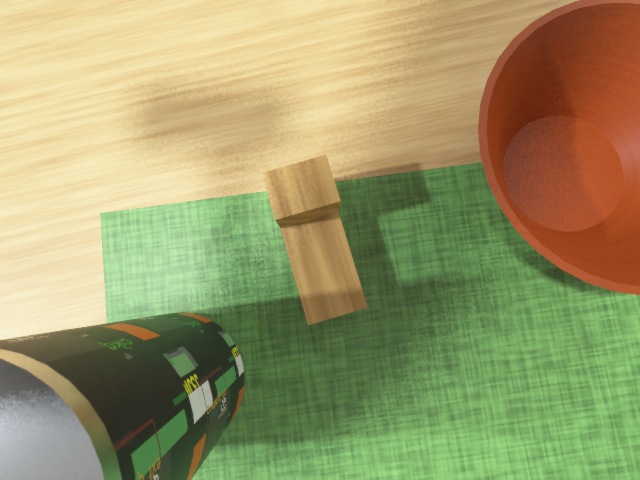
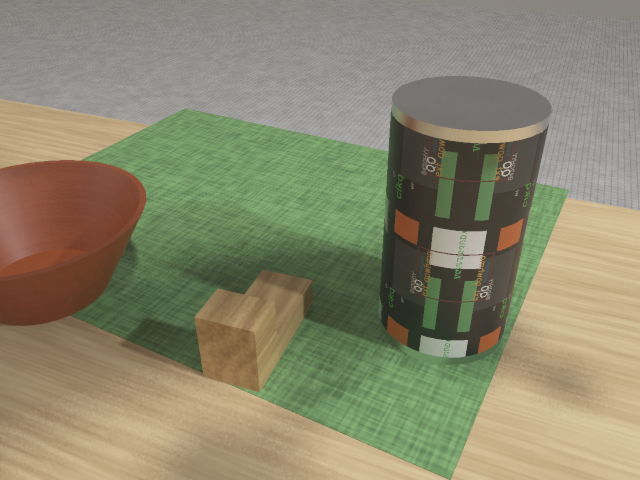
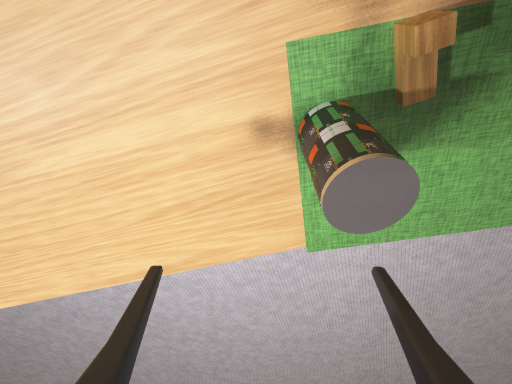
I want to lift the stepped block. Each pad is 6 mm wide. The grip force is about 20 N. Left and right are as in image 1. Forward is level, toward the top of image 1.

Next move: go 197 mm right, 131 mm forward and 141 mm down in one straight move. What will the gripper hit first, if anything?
Nothing
